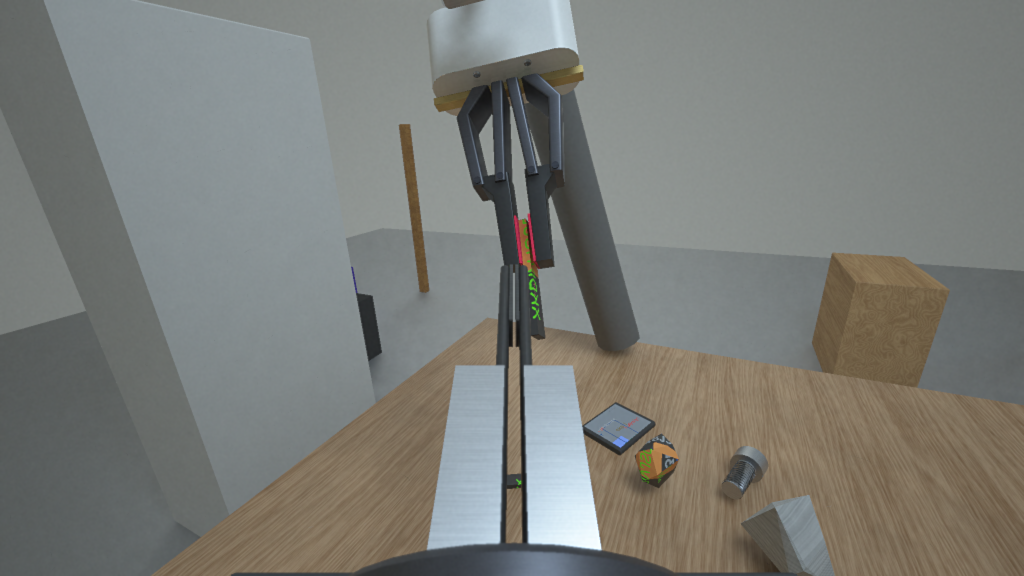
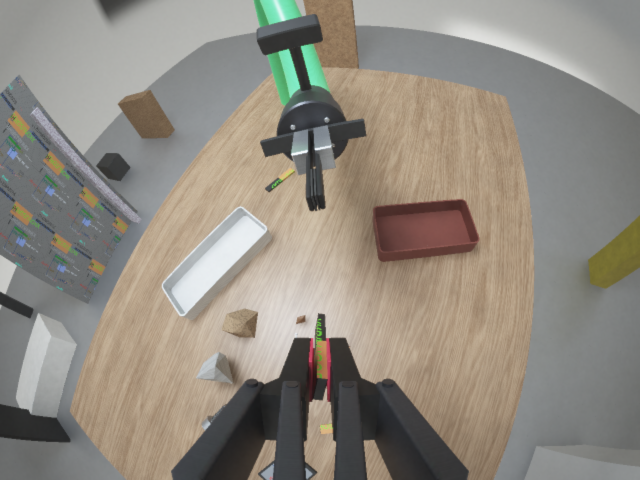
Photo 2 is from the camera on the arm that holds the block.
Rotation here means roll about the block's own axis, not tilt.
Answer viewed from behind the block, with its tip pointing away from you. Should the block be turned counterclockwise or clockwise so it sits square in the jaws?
Counterclockwise
